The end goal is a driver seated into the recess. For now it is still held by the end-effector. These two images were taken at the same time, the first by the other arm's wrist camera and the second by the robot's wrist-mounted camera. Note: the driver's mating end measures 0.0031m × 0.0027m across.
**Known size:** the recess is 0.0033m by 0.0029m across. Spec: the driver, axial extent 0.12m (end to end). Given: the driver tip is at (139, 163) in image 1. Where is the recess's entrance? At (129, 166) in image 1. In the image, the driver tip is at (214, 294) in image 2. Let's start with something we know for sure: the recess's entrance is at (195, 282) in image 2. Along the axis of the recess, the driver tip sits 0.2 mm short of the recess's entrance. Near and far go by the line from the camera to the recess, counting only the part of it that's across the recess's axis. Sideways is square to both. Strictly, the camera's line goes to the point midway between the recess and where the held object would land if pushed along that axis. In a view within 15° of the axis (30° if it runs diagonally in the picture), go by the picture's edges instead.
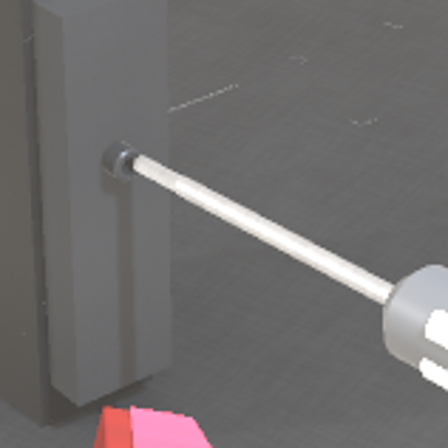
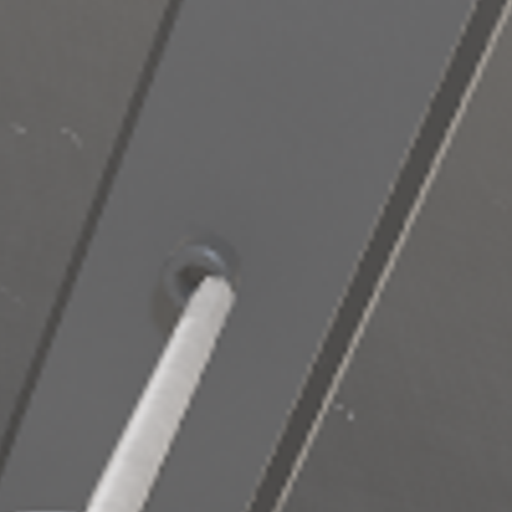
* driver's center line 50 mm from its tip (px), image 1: (375, 288)
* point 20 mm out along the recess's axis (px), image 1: (210, 218)
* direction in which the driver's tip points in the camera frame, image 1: [-0.56, -0.34, 0.75]
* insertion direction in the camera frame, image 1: [-0.51, -0.39, 0.77]
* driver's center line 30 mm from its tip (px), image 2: (146, 439)
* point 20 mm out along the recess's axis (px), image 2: (131, 372)
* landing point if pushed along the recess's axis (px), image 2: (215, 293)
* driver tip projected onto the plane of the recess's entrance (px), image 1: (138, 162)

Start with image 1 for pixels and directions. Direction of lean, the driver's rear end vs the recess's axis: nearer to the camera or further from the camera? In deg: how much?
further, 1°

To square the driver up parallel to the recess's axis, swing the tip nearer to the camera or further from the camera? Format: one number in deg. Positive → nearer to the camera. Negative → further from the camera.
-1

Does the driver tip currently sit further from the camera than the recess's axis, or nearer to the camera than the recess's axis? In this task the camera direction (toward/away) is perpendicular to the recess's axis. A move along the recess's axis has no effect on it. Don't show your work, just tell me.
further

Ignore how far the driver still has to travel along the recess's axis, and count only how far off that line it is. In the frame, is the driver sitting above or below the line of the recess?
Above

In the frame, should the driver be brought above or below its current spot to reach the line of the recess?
Below

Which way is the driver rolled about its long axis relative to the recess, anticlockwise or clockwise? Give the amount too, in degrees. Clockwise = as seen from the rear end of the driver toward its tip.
Hard to tell from this view: probably between 6° anticlockwise and 38° anticlockwise. I'd look again from closer, or from another side.

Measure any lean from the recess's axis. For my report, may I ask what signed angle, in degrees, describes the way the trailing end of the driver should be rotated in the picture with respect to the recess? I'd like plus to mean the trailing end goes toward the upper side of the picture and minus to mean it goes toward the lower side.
-3°

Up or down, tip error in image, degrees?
Down 3°

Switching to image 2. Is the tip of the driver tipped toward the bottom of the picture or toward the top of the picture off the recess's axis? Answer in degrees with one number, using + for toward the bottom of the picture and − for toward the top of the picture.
0

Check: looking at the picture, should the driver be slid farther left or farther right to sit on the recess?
Farther left

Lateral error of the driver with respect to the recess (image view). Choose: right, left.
Right
